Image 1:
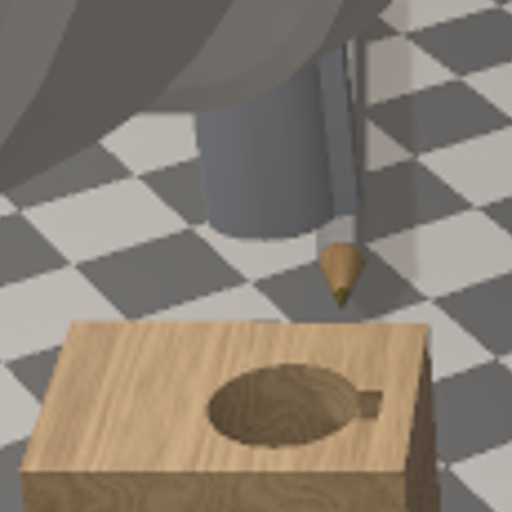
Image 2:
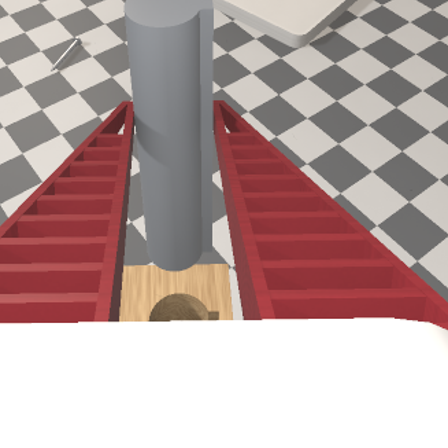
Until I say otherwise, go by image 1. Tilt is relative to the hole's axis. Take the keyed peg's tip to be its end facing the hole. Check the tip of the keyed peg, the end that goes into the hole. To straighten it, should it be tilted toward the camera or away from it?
Away from it

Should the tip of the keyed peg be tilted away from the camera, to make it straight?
Yes

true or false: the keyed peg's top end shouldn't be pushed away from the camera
true

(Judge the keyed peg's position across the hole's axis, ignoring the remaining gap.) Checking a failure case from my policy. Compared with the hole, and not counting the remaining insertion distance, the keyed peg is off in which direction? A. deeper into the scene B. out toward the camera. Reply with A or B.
A

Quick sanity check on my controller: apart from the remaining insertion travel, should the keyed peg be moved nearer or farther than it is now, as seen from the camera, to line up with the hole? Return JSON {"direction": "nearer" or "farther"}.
{"direction": "nearer"}

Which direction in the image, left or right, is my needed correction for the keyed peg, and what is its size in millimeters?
Left, 1 mm

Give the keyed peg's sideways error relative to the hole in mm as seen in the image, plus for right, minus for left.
+1 mm
